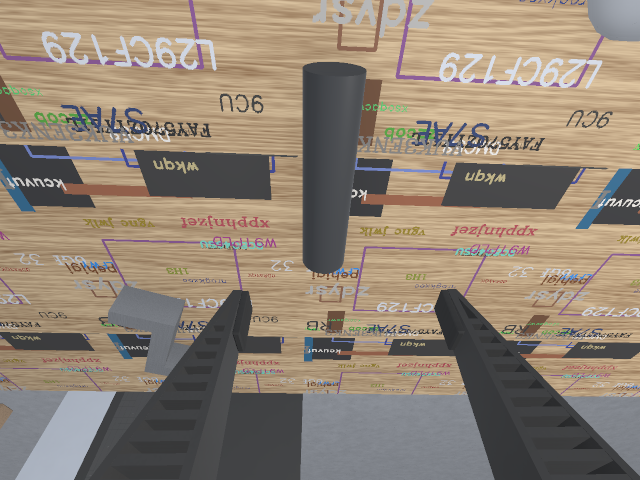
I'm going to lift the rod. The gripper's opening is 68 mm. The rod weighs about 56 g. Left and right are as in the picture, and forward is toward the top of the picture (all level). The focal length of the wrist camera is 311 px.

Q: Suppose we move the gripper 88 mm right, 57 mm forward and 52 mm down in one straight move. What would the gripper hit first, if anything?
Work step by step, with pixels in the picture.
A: Path of the gripper's tip: (344, 299) to (574, 92)
Height above the table: 87 mm to 35 mm
Nothing is in the way.
Answer: Nothing

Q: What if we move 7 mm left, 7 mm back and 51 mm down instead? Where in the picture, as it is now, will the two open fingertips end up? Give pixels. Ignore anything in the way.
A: (254, 228) and (388, 227)

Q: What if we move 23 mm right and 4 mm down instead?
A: (313, 291) and (494, 290)

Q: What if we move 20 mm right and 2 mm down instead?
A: (306, 294) and (489, 293)

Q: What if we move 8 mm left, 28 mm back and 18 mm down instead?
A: (248, 306) and (393, 306)

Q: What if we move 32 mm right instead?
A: (338, 299) and (523, 298)

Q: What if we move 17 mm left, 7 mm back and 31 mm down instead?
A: (227, 256) and (376, 256)

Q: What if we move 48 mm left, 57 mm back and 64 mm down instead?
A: (204, 277) and (310, 277)

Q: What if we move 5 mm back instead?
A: (253, 308) and (433, 307)
